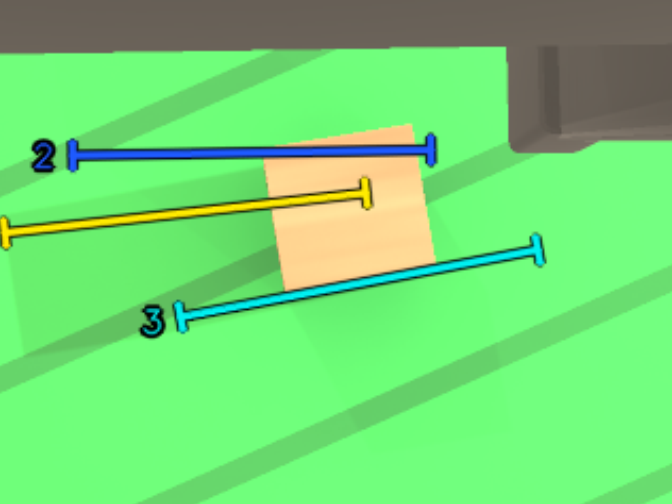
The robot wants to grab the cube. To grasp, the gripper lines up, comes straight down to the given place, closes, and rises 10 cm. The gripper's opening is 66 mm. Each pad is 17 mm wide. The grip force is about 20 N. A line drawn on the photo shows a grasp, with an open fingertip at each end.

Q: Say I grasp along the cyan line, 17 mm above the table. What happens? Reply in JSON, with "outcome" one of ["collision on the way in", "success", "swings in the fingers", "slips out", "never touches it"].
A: {"outcome": "success"}
